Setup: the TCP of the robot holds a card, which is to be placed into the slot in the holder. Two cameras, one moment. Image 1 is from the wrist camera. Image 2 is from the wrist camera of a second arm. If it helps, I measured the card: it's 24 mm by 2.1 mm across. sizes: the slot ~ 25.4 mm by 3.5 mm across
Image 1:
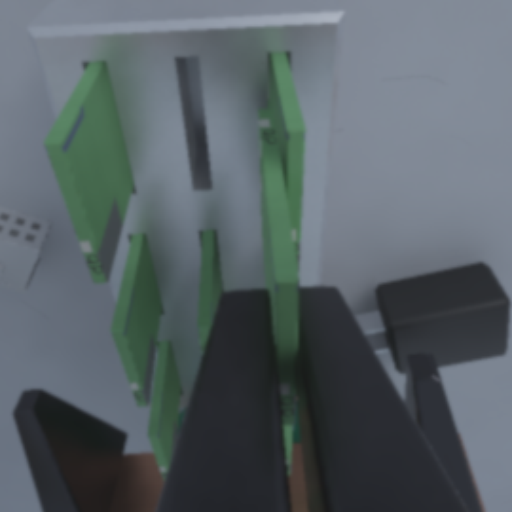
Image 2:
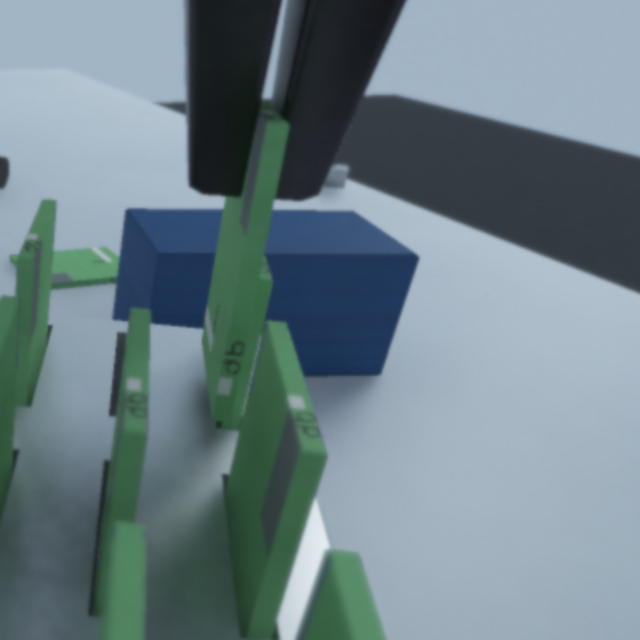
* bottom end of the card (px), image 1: (266, 174)
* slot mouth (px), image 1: (195, 130)
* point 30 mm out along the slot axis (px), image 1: (179, 289)
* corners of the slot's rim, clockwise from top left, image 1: (174, 57), (199, 55), (212, 189), (192, 190)
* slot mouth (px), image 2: (126, 371)
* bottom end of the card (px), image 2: (214, 378)
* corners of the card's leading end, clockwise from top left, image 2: (201, 341), (216, 343), (230, 422), (211, 421)
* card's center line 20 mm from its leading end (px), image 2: (242, 219)
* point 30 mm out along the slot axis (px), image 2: (156, 144)
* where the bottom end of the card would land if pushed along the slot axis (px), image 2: (209, 404)
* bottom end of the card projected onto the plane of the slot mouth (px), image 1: (264, 159)
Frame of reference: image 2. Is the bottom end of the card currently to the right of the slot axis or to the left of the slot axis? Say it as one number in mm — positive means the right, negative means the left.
11
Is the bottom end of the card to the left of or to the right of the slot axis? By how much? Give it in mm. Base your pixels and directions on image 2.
11 mm right
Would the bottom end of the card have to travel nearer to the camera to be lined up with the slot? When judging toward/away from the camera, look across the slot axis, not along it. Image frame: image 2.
no
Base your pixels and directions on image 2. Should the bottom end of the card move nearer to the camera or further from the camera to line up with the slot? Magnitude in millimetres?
6 mm further
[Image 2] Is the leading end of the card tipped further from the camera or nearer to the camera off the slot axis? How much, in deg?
3° nearer
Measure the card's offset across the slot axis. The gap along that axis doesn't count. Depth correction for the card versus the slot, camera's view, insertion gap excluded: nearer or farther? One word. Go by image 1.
nearer
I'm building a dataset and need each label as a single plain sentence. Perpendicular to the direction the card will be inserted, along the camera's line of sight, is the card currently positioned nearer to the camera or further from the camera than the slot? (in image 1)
It is positioned further from the camera.
